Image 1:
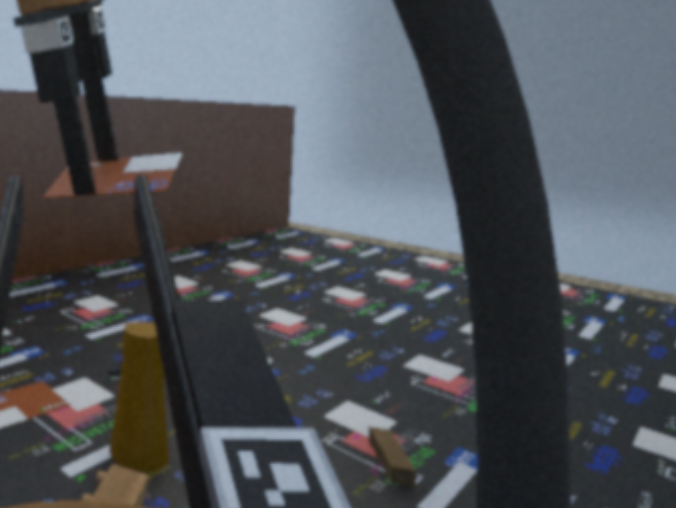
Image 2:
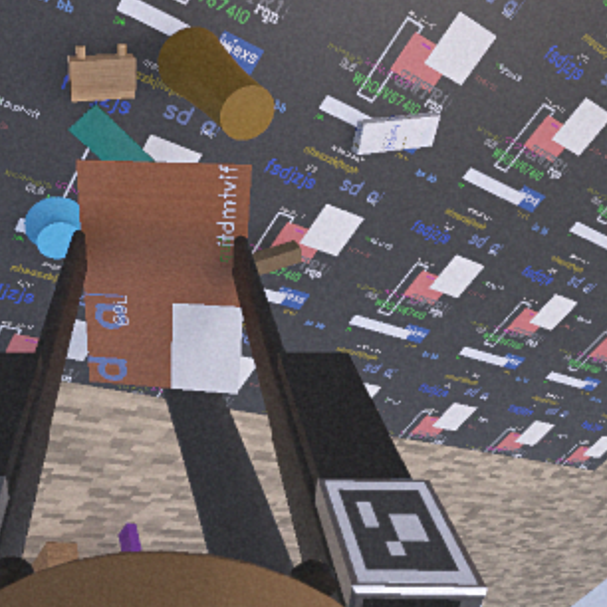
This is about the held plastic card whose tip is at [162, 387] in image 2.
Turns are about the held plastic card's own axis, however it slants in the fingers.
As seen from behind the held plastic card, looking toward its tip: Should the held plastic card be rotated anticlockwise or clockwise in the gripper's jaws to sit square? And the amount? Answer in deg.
Anticlockwise, 6°
